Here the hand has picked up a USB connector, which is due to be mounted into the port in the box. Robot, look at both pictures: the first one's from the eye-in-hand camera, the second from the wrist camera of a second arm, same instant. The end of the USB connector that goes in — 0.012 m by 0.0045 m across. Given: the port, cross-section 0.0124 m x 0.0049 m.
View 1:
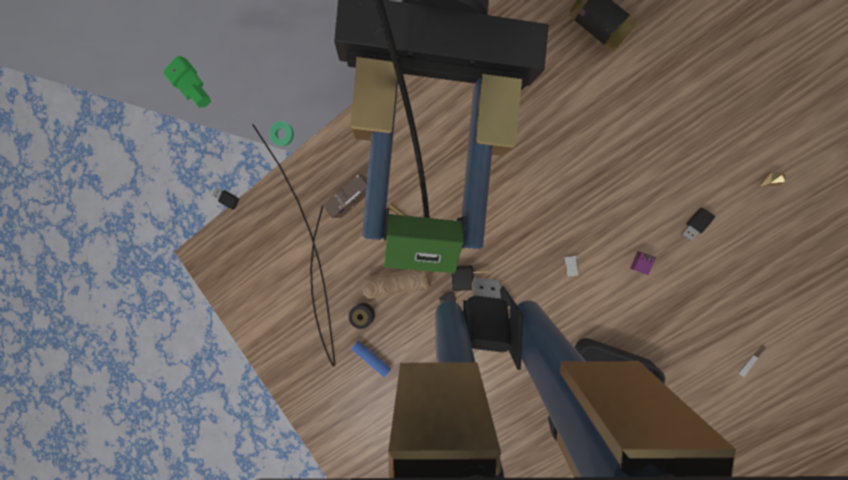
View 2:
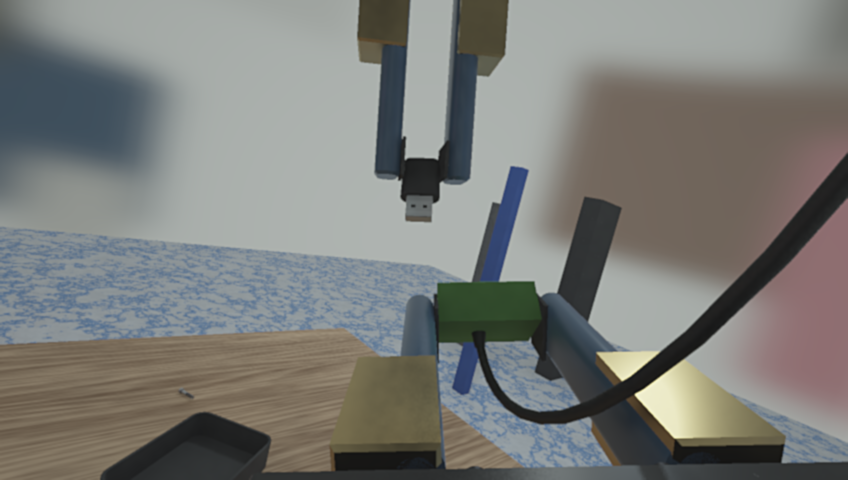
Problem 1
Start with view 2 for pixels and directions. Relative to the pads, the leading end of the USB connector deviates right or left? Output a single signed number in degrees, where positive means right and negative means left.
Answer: -3
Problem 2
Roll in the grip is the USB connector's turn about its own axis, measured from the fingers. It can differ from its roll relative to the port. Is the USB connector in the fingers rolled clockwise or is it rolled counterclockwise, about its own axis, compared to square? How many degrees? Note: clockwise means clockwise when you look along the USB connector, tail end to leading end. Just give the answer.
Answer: 8° clockwise
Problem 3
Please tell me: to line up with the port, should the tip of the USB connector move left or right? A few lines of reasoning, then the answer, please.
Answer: Leading end at (418, 219), port at (475, 295)
Gap along the axis ≈ 29.0 mm
Pushed straight in, it lands at (419, 277)
Its miss has a component of 54.9 px left
Scale that way ≈ 2.36 px/mm
Offset = 54.9 / 2.36 = 23.3 mm
So: Right
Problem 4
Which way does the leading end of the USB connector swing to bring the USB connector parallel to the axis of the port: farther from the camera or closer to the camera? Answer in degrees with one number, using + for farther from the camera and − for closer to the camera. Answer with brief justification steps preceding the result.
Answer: Leading end at (418, 219)
30 mm back along its center line: (421, 169)
If it were straight, that would be at (418, 169)
The difference has a component of 0.2 px farther from the camera
At about 1.43 px/mm, that's 0.2 / 1.43 = 0.1 mm
Its tail end leans asin(0.1 / 30) = 0° that way
So: 0
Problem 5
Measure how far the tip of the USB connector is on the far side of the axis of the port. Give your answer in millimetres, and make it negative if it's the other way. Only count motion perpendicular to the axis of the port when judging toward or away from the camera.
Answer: -19.6
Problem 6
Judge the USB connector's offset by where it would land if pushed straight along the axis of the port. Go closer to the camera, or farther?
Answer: Farther.
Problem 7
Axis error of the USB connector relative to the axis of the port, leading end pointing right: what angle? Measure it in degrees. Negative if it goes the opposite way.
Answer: -3
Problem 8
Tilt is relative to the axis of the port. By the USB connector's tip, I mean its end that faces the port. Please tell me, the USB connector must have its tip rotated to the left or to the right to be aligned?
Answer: To the right.
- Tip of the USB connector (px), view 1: (485, 281)
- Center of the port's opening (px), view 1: (427, 257)
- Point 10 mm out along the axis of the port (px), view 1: (428, 271)
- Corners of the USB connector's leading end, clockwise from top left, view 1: (473, 276), (499, 280), (496, 286), (471, 283)
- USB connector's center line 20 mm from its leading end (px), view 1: (487, 316)
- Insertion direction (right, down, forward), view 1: [0.00, -0.70, 0.71]
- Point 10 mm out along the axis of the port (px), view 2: (473, 275)
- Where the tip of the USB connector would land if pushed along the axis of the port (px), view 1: (479, 238)
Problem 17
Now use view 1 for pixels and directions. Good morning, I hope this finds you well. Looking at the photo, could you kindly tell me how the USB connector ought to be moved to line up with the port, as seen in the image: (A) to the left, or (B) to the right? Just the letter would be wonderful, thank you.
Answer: A
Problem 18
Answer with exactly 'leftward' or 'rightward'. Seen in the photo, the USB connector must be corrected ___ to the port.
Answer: leftward
